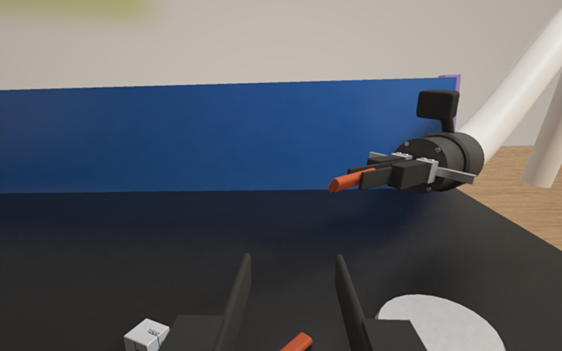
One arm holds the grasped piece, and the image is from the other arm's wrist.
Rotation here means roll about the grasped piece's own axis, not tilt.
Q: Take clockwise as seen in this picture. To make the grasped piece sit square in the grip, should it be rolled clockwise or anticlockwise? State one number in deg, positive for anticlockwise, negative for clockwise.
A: 27

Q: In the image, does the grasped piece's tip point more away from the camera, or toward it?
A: Toward

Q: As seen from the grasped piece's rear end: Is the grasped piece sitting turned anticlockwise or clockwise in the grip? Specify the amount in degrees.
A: Anticlockwise, 27 deg

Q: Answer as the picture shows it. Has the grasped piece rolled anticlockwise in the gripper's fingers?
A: No

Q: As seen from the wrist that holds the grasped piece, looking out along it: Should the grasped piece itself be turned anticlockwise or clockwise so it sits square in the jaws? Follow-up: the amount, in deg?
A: Clockwise, 27 deg
